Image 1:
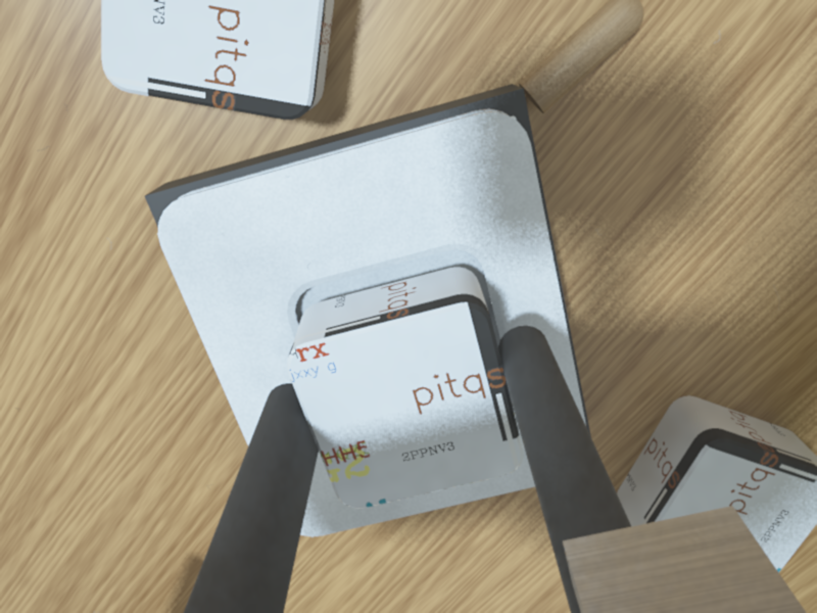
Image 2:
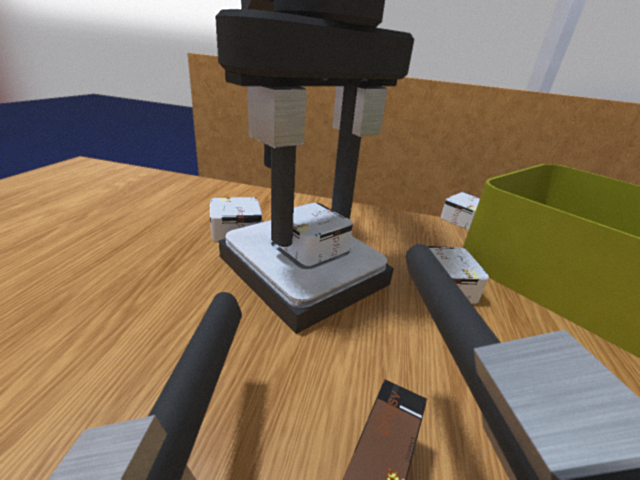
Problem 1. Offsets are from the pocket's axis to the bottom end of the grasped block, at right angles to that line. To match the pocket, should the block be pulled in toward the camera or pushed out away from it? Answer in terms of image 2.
Pushed out
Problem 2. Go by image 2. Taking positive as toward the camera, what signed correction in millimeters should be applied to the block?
-2 mm
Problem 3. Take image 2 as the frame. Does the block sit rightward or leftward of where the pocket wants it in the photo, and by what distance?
Rightward, 1 mm
